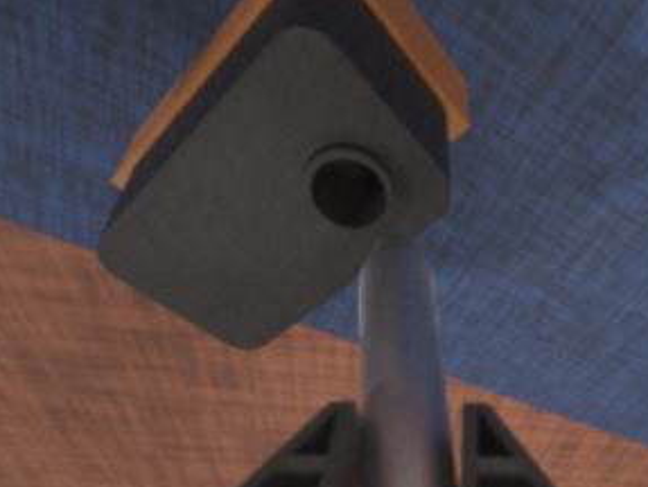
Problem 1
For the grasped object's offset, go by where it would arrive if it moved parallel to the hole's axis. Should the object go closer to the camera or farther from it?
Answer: Closer

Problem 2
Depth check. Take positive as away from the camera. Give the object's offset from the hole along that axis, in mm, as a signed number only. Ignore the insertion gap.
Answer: +4

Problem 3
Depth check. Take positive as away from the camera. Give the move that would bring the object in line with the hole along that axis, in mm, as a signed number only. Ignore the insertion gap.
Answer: -4

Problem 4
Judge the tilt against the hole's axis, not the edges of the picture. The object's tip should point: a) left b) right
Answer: b

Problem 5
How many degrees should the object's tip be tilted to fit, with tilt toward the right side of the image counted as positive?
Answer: 4°

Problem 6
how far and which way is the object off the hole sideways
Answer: 9 mm right

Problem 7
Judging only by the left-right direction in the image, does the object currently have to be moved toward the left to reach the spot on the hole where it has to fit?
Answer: Yes
